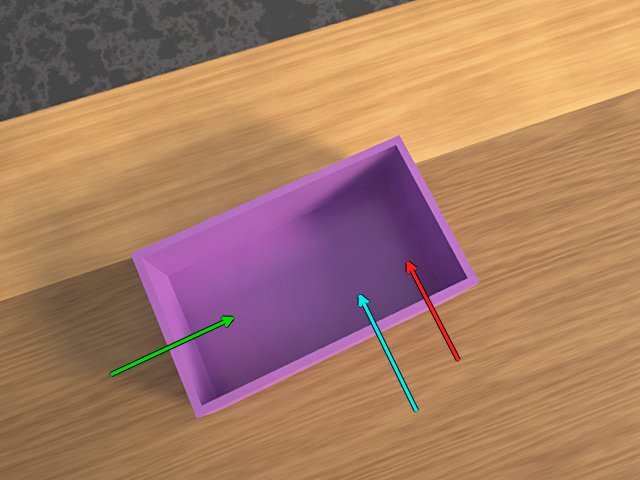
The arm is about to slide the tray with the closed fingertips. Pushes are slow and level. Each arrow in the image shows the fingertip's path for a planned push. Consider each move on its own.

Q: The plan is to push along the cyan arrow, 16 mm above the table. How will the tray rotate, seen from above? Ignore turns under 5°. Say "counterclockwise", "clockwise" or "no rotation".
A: counterclockwise

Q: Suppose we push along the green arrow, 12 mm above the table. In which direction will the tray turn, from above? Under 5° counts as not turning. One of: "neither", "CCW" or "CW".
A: neither
